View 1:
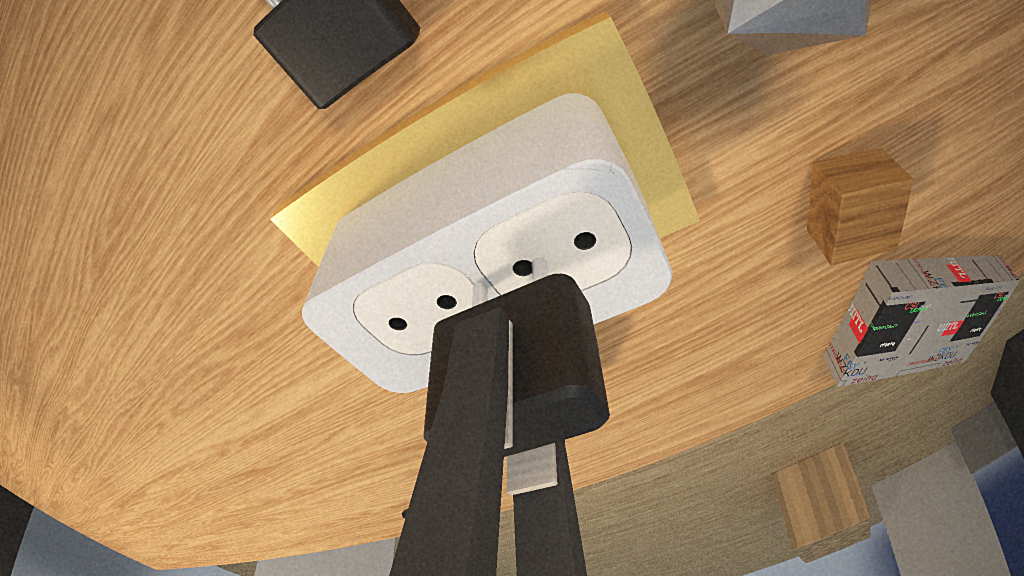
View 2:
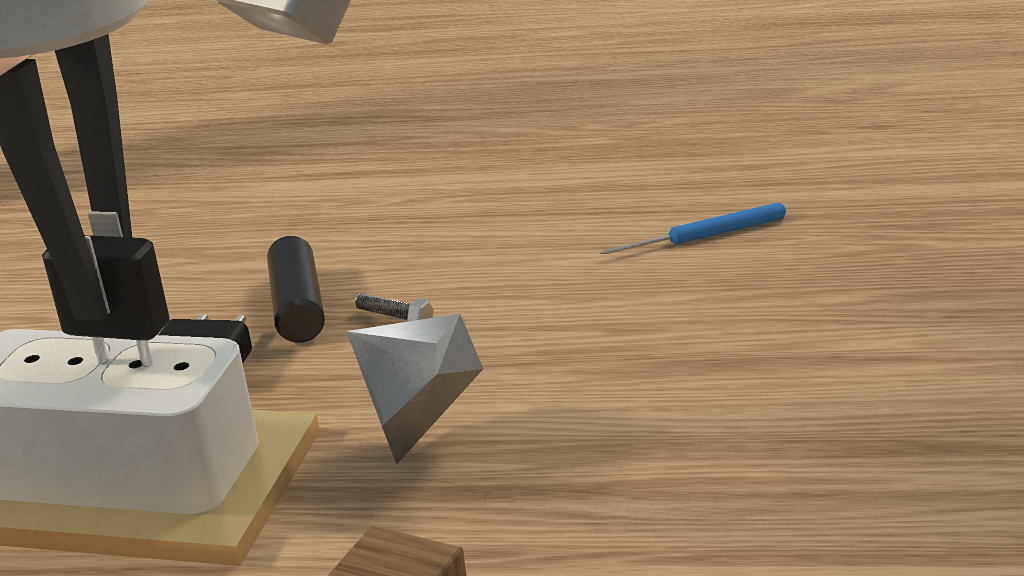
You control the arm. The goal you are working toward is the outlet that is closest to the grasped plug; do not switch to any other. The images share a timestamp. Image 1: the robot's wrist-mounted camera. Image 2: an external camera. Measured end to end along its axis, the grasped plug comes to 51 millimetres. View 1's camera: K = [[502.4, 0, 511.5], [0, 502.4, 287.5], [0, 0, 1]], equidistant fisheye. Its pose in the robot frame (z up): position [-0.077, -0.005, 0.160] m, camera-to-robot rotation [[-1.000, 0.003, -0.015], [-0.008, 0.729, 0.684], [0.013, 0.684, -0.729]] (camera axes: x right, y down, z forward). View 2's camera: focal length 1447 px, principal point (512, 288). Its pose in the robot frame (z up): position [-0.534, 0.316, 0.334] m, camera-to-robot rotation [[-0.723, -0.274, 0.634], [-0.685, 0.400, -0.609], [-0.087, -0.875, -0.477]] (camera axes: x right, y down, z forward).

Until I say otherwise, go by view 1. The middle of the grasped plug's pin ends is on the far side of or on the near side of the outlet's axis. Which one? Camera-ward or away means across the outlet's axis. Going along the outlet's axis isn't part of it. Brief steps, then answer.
View 1: leading end at (509, 275), outlet at (553, 254)
View 2: leading end at (125, 362), outlet at (158, 365)
Let g be the gap along the axis, d the offset away from view 1's camera, and s the offset to the right in view 1
s ≈ -12.7 mm
In view 1 it looks 4.2 mm out along the axis: 0.64 g + 0.77 d + 0.06 s = 4.2
In view 2 it looks 3.9 mm out along the axis: 0.87 g - 0.26 d - 0.41 s = 3.9
Solving: g = 0.3 mm, d = 6.2 mm
Final answer: Far side
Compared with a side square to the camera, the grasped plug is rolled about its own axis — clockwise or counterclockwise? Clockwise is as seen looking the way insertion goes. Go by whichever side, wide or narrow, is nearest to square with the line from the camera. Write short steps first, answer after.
Across its leading end, its midline runs from (474, 290) to (546, 259)
Square to the camera, that would run from (468, 276) to (550, 273)
So it's rolled about 27° counterclockwise
Final answer: Counterclockwise
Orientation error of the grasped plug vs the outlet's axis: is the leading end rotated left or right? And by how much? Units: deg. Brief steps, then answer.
Leading end at (509, 275)
50 mm back along its center line: (514, 430)
If it were straight, that would be at (511, 430)
The difference has a component of 3.3 px right
At about 4.65 px/mm, that's 3.3 / 4.65 = 0.7 mm
Its rear end leans asin(0.7 / 50) = 1° that way, so its leading end points left
Final answer: Left, 1 degree
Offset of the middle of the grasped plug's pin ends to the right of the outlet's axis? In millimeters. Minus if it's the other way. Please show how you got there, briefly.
Leading end at (509, 275), outlet at (553, 254)
Gap along the axis ≈ 0.3 mm
Pushed straight in, it lands at (509, 274)
Its miss has a component of 45.8 px left
Scale that way ≈ 3.6 px/mm
Offset = 45.8 / 3.6 = 12.7 mm
Final answer: -12.7
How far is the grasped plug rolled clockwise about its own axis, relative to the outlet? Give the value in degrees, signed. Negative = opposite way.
1
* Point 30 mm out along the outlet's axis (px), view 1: (563, 337)
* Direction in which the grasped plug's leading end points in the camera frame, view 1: [-0.03, -0.68, 0.73]
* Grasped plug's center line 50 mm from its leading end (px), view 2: (97, 248)
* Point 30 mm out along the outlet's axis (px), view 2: (142, 297)
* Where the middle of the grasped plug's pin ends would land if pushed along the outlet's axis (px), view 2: (125, 363)
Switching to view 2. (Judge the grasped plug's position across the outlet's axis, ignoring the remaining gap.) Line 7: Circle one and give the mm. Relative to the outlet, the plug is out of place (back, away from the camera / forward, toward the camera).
Back, away from the camera, 7.6 mm
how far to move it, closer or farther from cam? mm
closer, 7.6 mm
